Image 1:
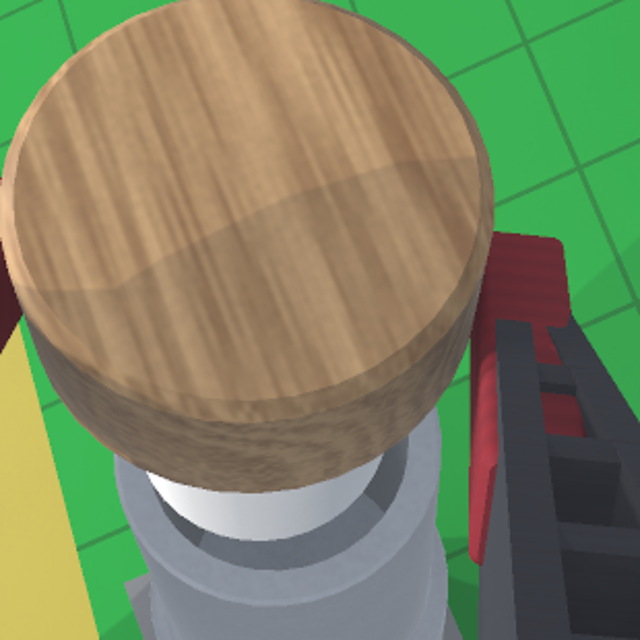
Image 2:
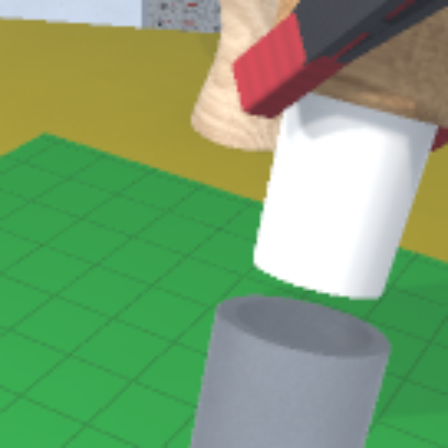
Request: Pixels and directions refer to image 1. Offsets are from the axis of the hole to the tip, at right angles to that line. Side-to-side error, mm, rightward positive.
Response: -0.9 mm
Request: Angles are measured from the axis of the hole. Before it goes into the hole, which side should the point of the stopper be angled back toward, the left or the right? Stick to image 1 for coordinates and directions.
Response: It should be angled back toward the right.
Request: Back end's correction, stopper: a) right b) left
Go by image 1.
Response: b
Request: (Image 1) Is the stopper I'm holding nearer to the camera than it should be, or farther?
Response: It's nearer than it should be.
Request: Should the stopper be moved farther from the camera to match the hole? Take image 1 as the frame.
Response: Yes
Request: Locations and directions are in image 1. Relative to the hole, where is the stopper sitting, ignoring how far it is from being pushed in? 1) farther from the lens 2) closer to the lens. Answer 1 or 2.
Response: 2
